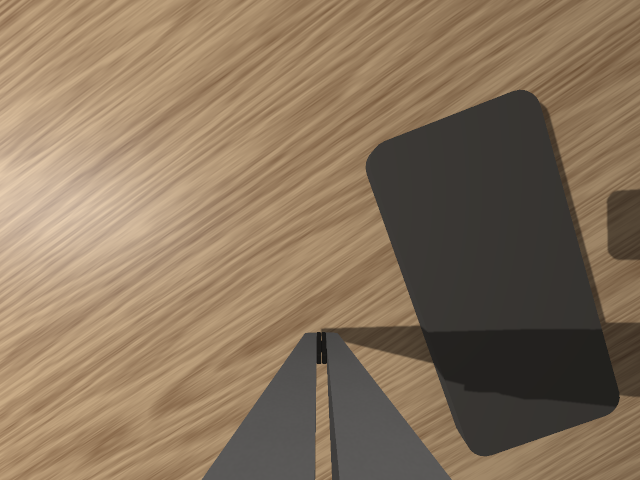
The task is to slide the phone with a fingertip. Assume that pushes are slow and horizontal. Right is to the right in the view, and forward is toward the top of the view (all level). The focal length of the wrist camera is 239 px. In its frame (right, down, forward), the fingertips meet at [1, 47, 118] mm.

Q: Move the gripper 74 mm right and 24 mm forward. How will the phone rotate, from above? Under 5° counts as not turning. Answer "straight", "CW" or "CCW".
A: straight
